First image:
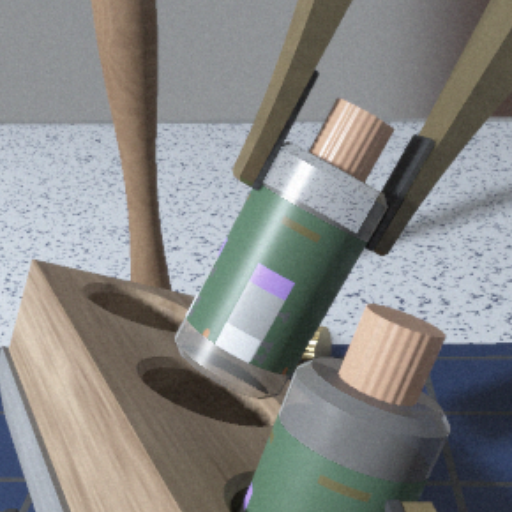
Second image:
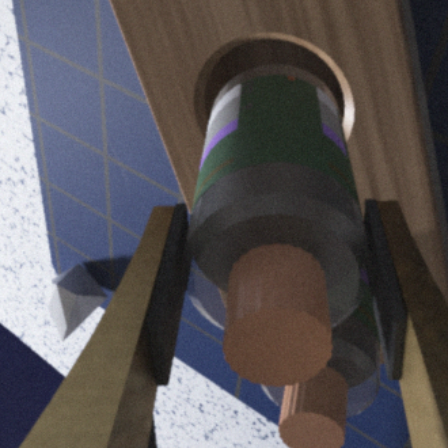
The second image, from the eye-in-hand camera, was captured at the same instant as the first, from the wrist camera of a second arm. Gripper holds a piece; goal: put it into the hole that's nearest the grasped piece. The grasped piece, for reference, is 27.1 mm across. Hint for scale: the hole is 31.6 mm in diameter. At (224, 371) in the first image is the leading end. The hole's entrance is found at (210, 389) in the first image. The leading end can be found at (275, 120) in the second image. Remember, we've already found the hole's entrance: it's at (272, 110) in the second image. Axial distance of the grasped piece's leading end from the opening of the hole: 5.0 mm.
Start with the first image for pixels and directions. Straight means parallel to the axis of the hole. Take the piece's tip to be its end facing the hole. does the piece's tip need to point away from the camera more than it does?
yes

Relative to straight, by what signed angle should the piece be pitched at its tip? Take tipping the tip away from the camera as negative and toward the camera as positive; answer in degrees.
-2.5°

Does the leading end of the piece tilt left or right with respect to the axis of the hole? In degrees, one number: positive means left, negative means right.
+8.8

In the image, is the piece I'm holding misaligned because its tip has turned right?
No
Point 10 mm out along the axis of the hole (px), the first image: (225, 349)
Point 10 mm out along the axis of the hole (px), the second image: (264, 131)
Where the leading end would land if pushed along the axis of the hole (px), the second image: (279, 110)
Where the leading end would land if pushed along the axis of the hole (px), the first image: (217, 391)
